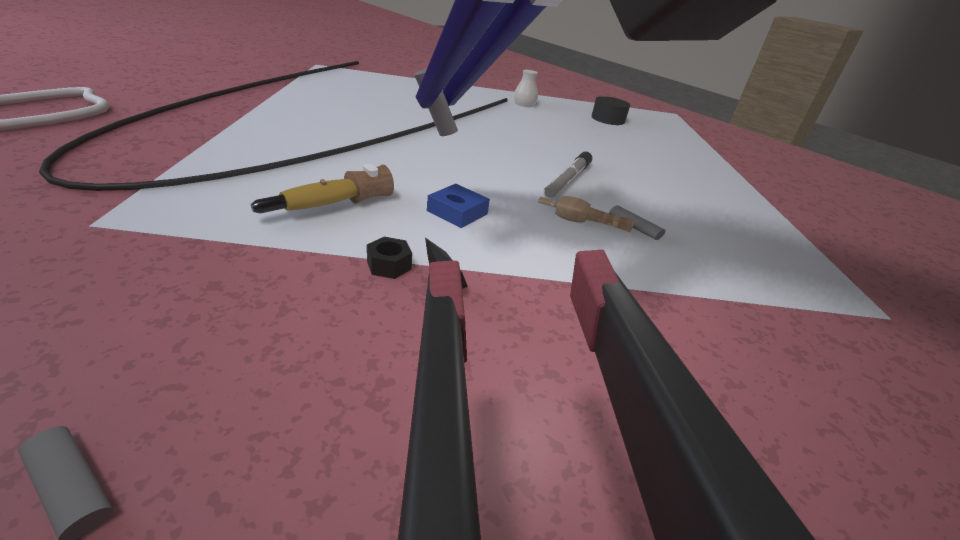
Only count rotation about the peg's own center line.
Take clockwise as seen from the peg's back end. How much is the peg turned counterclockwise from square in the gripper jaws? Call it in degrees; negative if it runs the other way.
23
